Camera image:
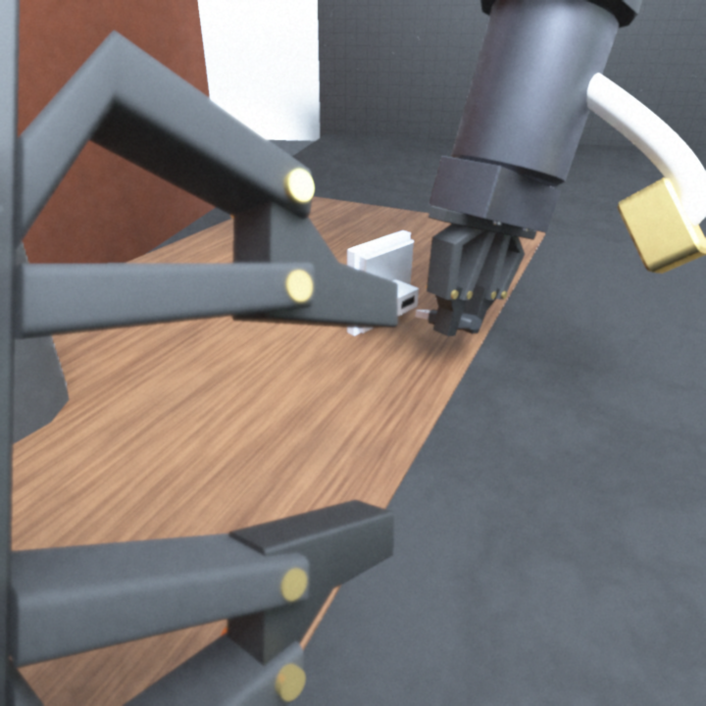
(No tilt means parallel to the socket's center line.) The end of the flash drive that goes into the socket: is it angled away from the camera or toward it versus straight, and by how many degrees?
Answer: Away from the camera, 6°

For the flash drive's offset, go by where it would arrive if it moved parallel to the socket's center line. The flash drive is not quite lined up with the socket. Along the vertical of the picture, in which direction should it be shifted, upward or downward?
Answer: Upward

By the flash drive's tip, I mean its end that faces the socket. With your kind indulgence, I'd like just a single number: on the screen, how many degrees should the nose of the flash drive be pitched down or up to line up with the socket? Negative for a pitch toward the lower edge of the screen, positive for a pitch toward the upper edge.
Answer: +9°

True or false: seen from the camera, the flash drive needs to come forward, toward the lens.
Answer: True

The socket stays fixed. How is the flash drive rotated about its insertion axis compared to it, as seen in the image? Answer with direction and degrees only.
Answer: clockwise 18 degrees
